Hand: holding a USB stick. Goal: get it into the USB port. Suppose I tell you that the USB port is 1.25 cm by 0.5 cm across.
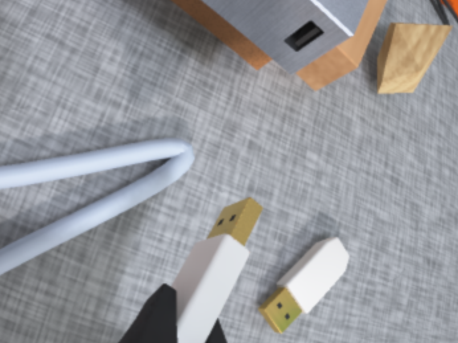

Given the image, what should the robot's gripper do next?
Swing the USB stick's tail end 7° to the far side, pivoting on its leading end. Move the USB stick 7 mm left and 19 mm to the near side. Then guide it straight in.
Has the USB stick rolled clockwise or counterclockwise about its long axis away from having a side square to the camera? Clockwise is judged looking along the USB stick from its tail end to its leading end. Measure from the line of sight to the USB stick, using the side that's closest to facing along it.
clockwise
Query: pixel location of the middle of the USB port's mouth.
[303, 36]
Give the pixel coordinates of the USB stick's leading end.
[243, 207]
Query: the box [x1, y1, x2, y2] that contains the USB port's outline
[283, 19, 325, 52]
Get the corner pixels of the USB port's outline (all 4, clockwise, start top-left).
[283, 40], [310, 19], [325, 32], [296, 52]
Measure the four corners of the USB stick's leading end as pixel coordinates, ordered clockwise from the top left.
[223, 206], [250, 196], [264, 207], [236, 217]
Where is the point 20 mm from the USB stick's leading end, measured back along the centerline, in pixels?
[207, 275]
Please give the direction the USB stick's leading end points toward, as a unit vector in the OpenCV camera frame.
[0.45, -0.69, 0.57]
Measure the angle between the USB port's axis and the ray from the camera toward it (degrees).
46
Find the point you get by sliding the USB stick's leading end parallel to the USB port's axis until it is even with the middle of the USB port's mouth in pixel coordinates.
[304, 88]
